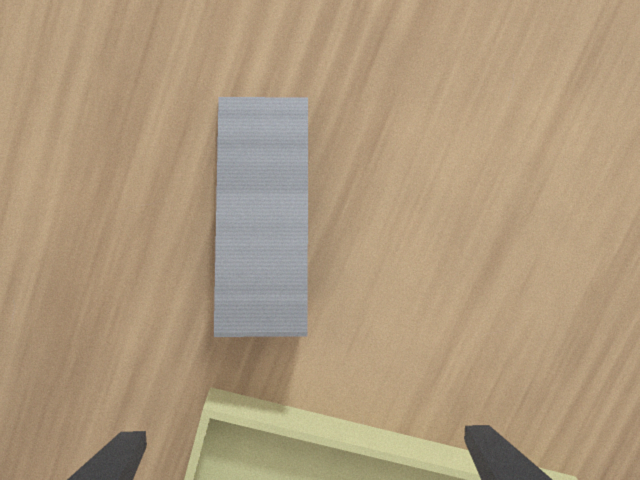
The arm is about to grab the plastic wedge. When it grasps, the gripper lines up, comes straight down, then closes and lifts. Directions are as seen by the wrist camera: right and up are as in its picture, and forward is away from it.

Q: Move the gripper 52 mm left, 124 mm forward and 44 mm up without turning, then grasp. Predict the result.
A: A finger hits the plastic wedge on the way in.

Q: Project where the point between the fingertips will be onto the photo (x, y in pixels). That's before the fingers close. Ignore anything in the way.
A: (195, 241)

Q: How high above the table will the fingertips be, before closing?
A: 12 mm
